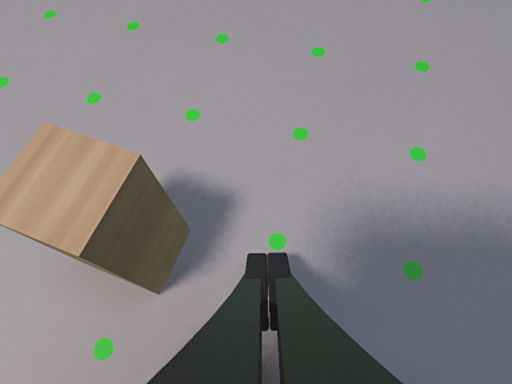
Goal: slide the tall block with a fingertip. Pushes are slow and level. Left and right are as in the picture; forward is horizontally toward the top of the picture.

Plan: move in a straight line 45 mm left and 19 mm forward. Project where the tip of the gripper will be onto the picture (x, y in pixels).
[156, 218]

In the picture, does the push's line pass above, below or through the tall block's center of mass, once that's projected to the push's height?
Above it

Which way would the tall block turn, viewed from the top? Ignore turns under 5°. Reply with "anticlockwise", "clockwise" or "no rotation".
anticlockwise

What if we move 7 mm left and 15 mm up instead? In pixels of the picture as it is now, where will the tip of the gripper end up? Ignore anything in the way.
[246, 255]

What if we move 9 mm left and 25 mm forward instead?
[243, 204]
